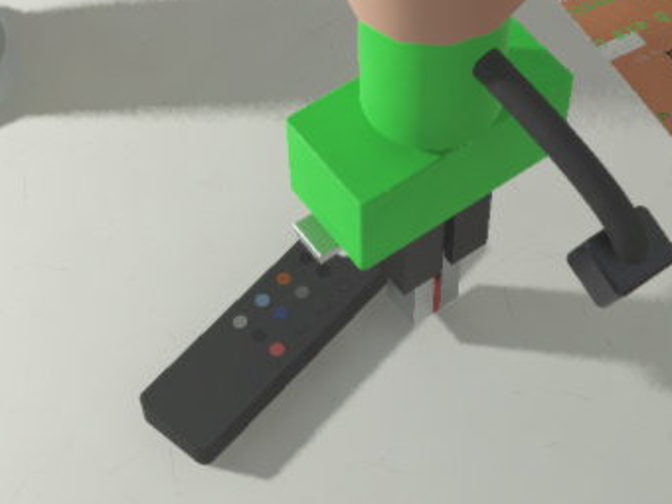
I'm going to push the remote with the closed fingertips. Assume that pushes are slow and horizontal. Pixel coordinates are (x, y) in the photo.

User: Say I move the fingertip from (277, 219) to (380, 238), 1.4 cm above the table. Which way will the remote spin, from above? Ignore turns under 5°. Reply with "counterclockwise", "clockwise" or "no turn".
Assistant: clockwise
